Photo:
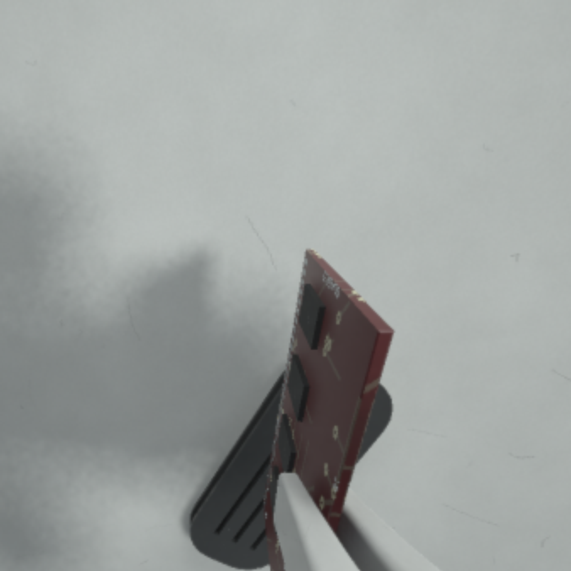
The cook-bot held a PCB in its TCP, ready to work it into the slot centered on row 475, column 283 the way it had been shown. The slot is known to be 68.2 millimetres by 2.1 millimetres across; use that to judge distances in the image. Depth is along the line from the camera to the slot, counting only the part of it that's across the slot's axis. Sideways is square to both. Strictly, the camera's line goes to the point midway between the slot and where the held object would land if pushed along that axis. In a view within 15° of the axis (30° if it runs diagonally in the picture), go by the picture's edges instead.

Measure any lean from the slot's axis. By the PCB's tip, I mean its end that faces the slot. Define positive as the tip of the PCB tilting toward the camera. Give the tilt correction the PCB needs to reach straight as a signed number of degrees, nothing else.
-2

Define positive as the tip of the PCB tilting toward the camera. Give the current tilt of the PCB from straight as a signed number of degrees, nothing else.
2

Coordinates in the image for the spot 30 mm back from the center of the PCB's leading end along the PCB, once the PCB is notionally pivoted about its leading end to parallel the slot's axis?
(322, 473)

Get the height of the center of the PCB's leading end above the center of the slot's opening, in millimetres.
30 mm

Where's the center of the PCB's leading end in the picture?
(284, 397)

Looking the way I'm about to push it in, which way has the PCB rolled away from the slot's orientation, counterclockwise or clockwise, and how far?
Counterclockwise, 25°.

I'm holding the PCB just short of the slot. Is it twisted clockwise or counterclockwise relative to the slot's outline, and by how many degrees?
Counterclockwise, 25 degrees.

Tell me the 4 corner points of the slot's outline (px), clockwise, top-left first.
(340, 395), (345, 398), (237, 541), (232, 539)

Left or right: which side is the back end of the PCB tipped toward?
Left

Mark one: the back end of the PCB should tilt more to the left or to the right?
right

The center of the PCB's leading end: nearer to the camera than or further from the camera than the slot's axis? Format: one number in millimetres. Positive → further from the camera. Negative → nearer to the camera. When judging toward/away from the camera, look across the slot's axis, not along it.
-44

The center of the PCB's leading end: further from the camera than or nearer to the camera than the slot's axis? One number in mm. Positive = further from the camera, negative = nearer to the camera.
-44

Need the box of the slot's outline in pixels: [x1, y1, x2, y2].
[232, 395, 345, 541]

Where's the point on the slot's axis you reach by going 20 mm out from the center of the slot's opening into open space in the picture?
(298, 516)

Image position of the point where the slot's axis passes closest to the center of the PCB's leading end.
(306, 541)

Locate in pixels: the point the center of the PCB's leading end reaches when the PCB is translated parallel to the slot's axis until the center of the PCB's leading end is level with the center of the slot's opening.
(263, 354)

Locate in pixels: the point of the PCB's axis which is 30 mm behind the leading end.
(305, 483)

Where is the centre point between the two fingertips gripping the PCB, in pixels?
(302, 495)
